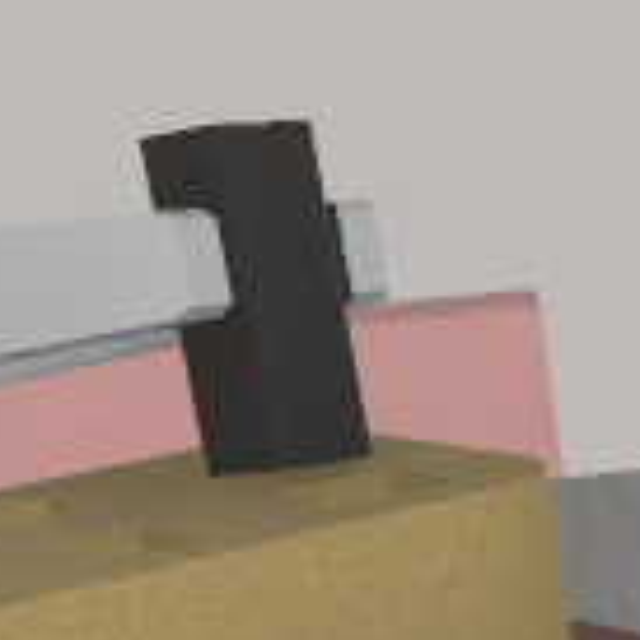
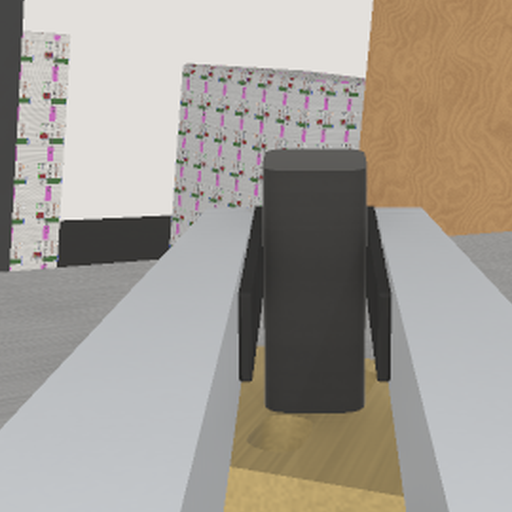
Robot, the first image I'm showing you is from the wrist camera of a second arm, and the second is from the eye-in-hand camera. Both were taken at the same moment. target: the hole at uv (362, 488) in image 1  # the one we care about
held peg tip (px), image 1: (291, 466)
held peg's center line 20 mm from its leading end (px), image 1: (251, 266)
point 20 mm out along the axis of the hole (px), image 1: (326, 284)
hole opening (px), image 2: (325, 377)
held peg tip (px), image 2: (314, 392)
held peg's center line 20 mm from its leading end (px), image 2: (314, 254)
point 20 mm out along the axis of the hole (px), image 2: (337, 246)
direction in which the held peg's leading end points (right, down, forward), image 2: [0.00, 0.97, 0.24]
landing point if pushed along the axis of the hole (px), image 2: (313, 401)
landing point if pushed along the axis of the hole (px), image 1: (293, 479)
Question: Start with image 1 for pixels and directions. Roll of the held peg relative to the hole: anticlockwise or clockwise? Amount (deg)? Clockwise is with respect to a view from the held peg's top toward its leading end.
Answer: 13.1 degrees anticlockwise
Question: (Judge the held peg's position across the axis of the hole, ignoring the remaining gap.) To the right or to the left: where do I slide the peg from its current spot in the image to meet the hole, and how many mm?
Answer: To the right, 7 mm
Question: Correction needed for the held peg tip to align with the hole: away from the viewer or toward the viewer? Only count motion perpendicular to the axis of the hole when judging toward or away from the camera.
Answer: toward
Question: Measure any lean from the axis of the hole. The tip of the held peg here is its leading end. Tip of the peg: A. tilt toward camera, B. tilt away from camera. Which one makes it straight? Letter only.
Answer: B
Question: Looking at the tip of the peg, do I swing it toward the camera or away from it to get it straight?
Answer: Away
